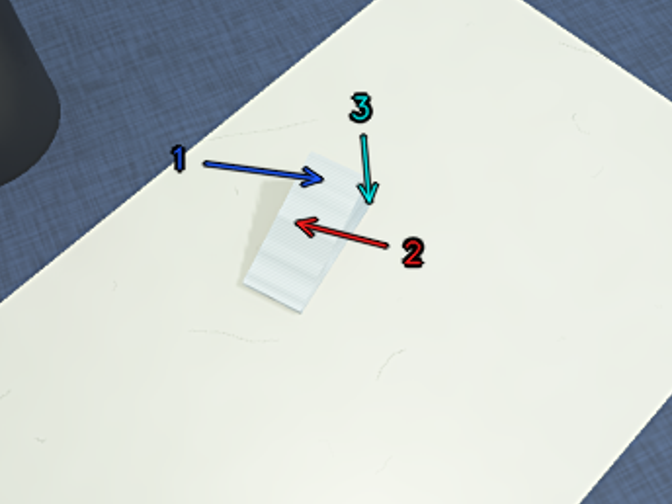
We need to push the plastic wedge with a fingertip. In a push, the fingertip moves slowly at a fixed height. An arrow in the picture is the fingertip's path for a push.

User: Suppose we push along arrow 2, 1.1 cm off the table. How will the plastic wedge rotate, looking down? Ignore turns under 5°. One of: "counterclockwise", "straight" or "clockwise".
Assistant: clockwise
